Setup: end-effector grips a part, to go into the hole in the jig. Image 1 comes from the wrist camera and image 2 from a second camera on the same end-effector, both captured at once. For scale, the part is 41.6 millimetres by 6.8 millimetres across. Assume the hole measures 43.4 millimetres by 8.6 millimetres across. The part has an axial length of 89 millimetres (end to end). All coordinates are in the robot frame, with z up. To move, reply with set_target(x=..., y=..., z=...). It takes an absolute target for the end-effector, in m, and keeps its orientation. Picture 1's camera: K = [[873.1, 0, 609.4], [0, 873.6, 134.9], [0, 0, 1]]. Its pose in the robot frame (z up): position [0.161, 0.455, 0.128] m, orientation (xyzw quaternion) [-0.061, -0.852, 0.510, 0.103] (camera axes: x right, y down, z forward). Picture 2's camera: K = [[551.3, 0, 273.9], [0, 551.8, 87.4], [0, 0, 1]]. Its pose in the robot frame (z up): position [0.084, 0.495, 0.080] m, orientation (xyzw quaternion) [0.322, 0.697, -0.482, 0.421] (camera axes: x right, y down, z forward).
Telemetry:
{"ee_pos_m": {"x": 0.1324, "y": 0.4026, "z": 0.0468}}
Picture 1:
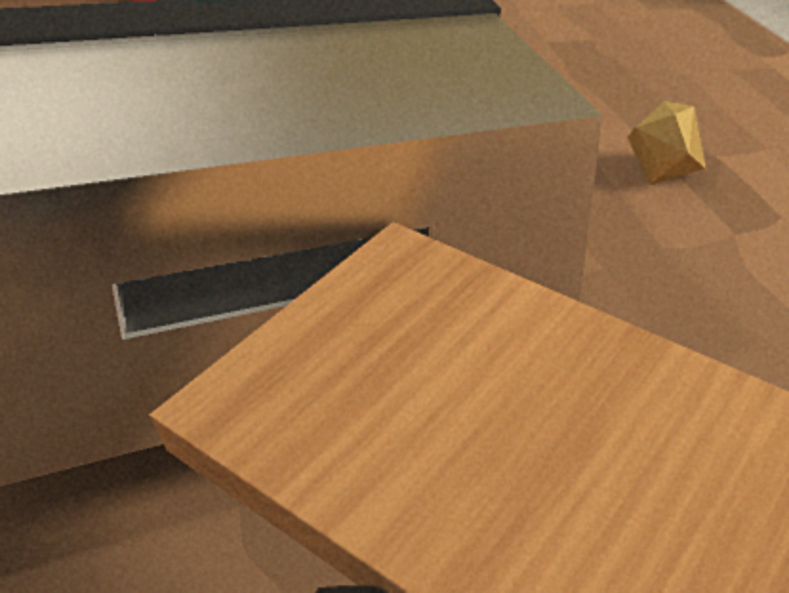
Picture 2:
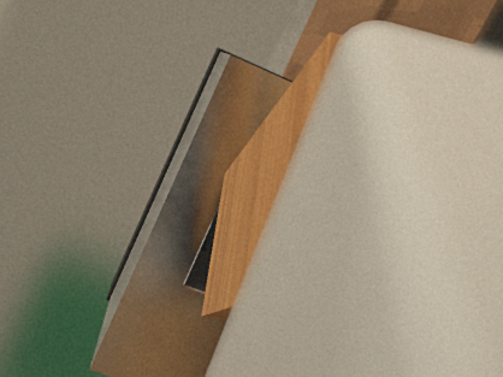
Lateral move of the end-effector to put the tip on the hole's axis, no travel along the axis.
set_target(x=0.1311, y=0.4022, z=0.0464)
